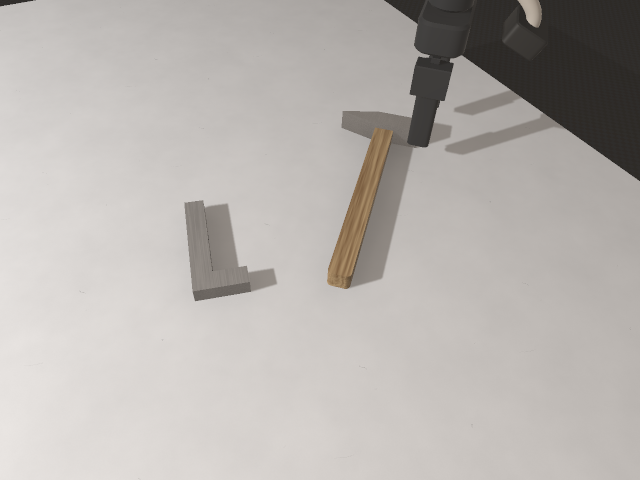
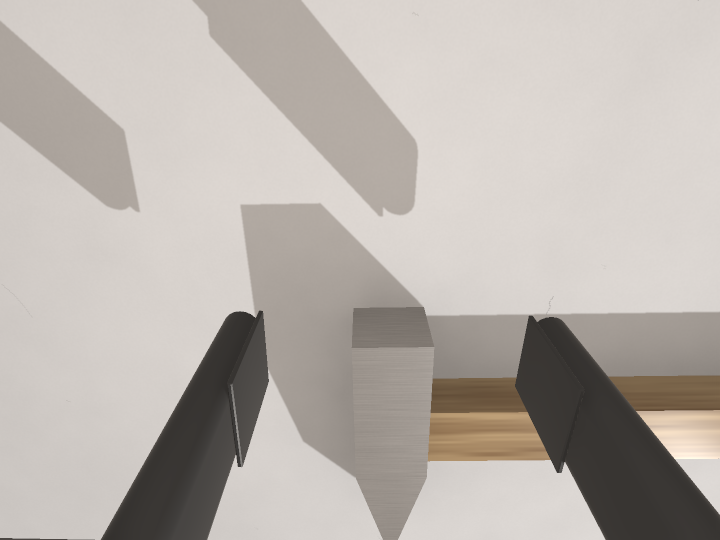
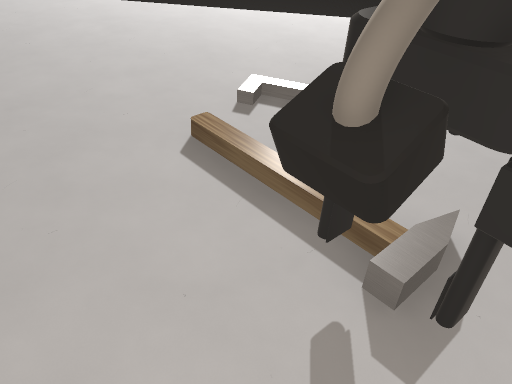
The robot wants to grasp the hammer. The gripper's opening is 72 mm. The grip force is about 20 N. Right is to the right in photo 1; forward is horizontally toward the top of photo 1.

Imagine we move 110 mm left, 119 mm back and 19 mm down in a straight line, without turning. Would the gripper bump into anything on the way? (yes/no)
yes
